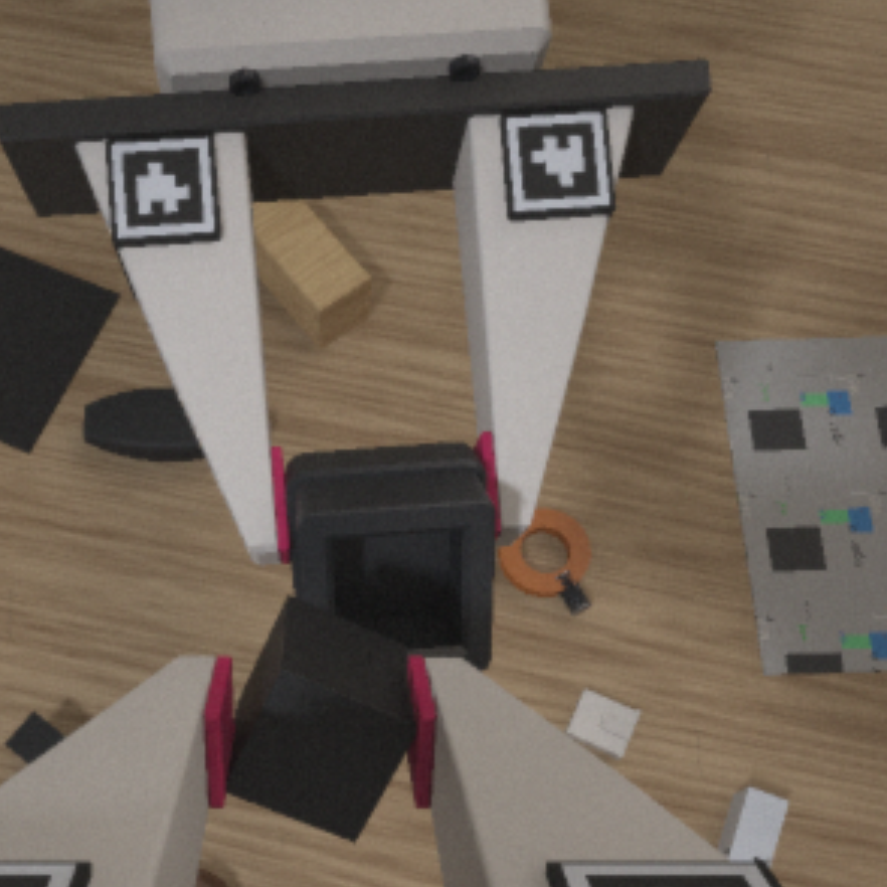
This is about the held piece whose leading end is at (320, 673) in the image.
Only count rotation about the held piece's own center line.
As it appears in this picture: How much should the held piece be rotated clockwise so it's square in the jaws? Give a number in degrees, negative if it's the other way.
-25

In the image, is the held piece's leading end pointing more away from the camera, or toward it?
Away
